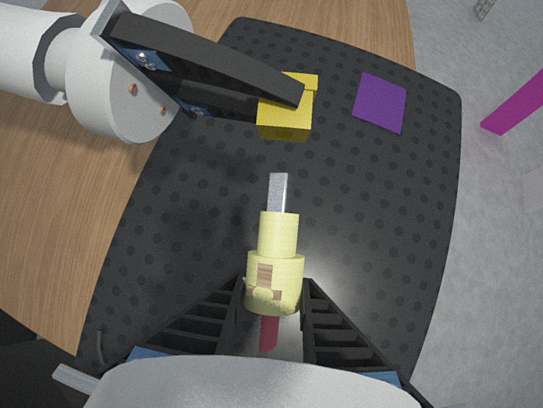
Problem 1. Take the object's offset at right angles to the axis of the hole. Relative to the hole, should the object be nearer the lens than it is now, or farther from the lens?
Farther
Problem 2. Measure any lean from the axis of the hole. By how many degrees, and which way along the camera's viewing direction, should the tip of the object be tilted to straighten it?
3.4° toward the camera
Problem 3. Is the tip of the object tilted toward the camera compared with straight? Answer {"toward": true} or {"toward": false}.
{"toward": false}
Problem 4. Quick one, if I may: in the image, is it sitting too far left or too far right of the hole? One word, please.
right
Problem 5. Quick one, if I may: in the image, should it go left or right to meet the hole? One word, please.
left
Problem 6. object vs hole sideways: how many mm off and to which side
2 mm, right
